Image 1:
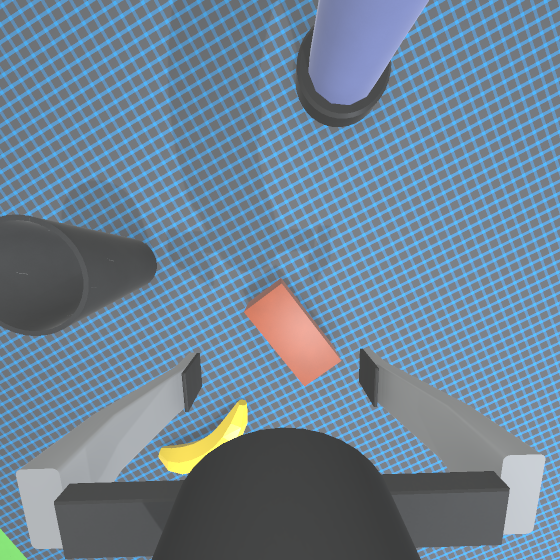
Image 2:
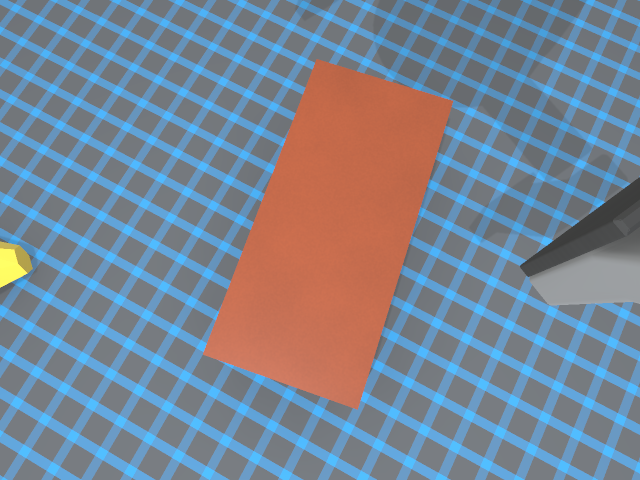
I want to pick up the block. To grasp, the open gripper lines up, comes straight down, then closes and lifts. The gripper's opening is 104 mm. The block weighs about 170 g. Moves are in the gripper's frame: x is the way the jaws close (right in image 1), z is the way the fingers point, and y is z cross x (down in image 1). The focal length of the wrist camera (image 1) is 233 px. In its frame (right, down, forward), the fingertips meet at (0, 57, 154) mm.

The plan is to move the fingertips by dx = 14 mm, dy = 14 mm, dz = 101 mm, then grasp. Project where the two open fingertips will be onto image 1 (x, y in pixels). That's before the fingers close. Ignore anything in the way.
(244, 331) and (339, 329)

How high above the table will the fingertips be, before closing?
21 mm

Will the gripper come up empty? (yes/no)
no
